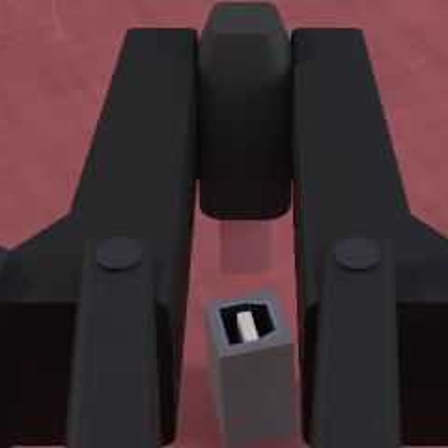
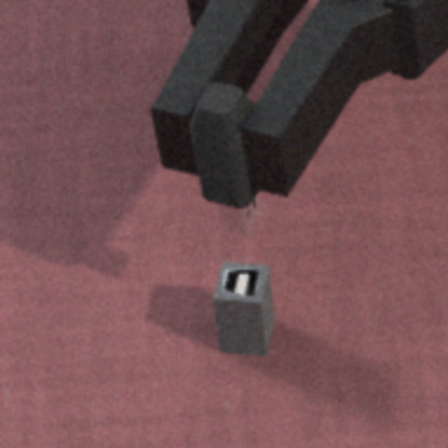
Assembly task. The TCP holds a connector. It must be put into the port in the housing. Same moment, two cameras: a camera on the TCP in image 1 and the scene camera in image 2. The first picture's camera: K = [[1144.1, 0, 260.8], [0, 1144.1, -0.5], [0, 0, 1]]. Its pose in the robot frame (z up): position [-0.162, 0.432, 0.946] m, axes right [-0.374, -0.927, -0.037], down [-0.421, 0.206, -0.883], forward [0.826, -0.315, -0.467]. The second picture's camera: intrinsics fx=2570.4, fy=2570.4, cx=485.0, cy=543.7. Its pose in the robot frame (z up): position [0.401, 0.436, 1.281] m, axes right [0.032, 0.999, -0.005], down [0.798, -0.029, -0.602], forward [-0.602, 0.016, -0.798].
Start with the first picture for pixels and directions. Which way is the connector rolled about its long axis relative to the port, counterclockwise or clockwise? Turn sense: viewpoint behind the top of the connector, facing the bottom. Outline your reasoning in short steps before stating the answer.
Across its bottom, its midline runs from (221, 257) to (270, 257)
Matched to the port, that would run from (221, 261) to (269, 254)
So it's rolled about 14° clockwise
So: clockwise

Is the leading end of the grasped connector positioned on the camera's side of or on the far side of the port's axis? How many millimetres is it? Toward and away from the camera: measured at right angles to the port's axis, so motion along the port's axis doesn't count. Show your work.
The first picture: bottom at (245, 257), port at (247, 322)
The second picture: bottom at (240, 222), port at (241, 281)
Let g be the gap along the axis, d the offset away from the first picture's camera, and s the offset to the right in the first picture
s ≈ 0.3 mm
In the first picture it looks 9.2 mm out along the axis: 0.72 g + 0.69 d = 9.2
In the second picture it looks 14.2 mm out along the axis: 0.68 g - 0.66 d + 0.31 s = 14.2
Solving: g = 16.7 mm, d = -4.1 mm
So: camera's side, 4.1 mm

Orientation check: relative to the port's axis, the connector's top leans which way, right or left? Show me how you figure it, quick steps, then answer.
Bottom at (245, 257)
30 mm back along its center line: (244, 85)
If it were straight, that would be at (236, 87)
The difference has a component of 8.3 px right
At about 7.31 px/mm, that's 8.3 / 7.31 = 1.1 mm
Its top leans asin(1.1 / 30) = 2° that way, so its bottom points left
So: right

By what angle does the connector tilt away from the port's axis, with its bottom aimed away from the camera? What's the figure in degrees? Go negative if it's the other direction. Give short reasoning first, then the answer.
If it were straight, the connector would be seen about 49° from end-on
It's seen about 50° from end-on
Its top leans 50 - 49 = 1° away from the camera, so its bottom points towards the camera
So: -1
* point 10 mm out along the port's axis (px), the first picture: (244, 273)
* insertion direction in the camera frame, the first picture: [0.04, 0.88, 0.47]
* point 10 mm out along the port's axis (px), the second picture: (237, 253)
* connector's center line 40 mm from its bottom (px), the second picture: (219, 99)
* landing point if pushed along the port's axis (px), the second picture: (246, 269)
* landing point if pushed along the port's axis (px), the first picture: (250, 340)
